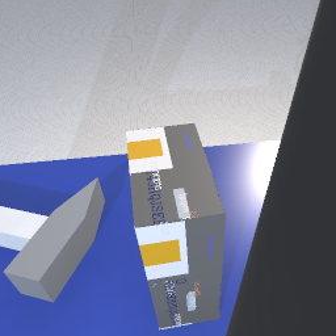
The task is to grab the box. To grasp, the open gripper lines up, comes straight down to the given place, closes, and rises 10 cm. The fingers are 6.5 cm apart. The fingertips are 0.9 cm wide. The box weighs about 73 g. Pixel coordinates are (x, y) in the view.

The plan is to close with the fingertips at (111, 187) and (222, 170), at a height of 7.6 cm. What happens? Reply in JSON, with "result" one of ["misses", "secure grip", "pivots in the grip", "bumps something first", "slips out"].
{"result": "secure grip"}
